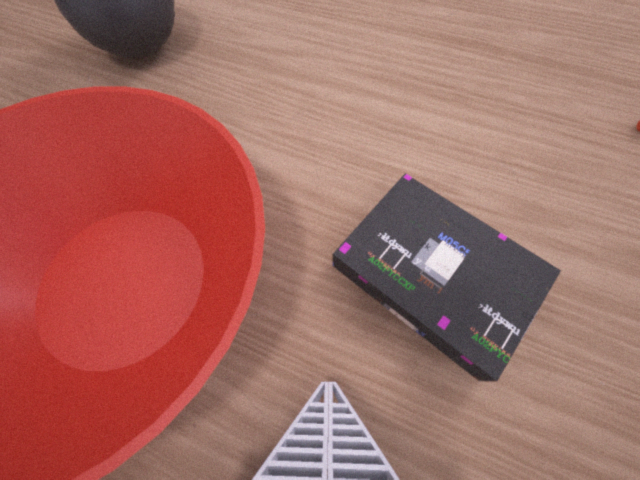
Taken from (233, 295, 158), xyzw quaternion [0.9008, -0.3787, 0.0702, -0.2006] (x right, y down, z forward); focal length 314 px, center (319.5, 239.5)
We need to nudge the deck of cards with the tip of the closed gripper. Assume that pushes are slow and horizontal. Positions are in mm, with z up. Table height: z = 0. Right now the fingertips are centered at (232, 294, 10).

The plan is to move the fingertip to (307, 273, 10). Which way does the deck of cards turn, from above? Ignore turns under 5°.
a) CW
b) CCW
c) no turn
b

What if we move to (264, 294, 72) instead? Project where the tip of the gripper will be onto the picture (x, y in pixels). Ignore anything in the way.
(408, 297)

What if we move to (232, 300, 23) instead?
(319, 375)
